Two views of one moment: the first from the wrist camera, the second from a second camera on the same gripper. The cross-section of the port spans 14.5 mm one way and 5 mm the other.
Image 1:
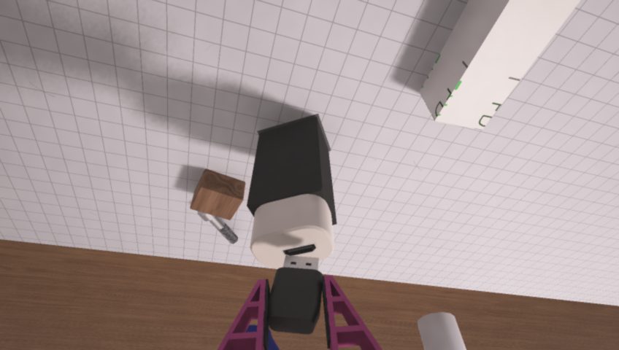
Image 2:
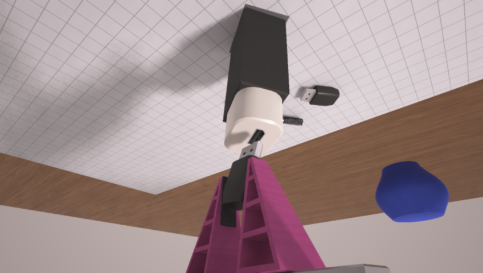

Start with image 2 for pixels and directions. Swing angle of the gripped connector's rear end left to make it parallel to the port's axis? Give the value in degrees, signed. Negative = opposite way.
-11.9
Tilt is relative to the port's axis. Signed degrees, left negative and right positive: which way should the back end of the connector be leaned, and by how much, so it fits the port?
+11.9°
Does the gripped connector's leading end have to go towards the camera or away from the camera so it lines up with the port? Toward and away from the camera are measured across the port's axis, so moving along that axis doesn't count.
away
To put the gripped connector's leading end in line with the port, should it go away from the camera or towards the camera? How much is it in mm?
2.2 mm away
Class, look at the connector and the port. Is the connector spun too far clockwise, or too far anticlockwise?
clockwise
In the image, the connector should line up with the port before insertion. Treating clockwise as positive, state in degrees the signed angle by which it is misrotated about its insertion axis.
+16.7°
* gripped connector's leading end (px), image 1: (302, 259)
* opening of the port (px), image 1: (300, 250)
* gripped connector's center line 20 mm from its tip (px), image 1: (295, 300)
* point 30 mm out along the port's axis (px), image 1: (300, 317)
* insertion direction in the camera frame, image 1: [-0.02, -0.65, 0.76]
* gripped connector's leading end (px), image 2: (253, 146)
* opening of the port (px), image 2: (256, 137)
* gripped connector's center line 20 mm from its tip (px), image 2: (243, 184)
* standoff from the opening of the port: 6.6 mm
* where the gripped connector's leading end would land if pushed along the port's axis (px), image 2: (254, 135)
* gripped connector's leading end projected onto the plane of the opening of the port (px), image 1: (302, 247)
